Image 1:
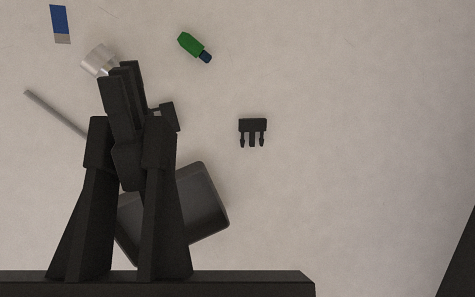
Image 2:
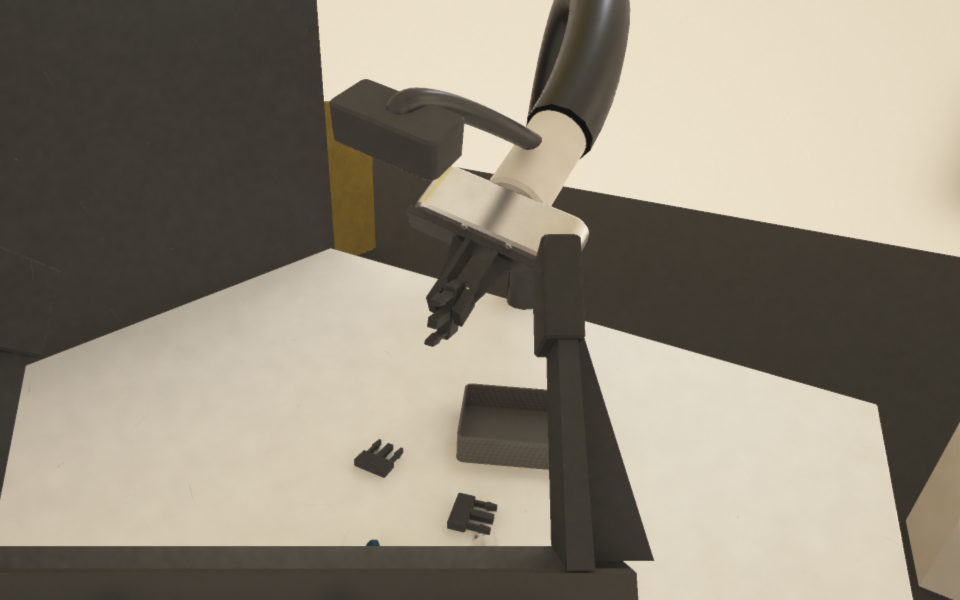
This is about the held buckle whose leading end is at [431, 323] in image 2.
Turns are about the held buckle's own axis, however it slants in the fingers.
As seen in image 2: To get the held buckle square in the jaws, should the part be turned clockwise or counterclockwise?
clockwise
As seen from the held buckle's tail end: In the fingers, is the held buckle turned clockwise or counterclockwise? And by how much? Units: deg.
9° clockwise
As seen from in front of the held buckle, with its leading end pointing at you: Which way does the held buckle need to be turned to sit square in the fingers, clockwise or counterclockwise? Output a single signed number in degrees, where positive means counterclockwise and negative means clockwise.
-9
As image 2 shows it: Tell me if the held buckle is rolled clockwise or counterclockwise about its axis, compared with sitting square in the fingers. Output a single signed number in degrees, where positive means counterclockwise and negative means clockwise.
+9
